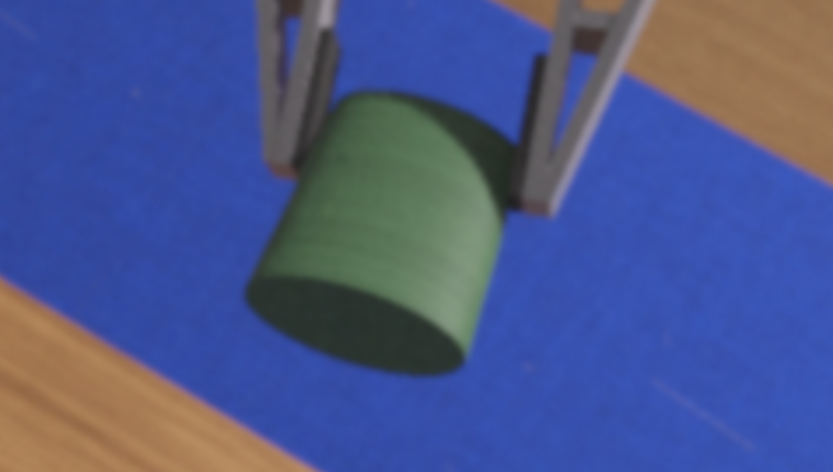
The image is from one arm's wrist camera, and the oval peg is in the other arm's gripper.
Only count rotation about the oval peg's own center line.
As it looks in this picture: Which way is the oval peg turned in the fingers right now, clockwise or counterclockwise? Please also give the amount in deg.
clockwise, 12°
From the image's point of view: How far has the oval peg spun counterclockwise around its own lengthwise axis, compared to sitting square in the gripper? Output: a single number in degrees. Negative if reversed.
-12
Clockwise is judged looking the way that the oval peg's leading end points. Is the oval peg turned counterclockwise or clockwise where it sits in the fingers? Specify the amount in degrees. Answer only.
counterclockwise, 12°
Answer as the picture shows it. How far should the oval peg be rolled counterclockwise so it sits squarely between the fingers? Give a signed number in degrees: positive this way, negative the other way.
+12
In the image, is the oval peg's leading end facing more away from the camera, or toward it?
toward
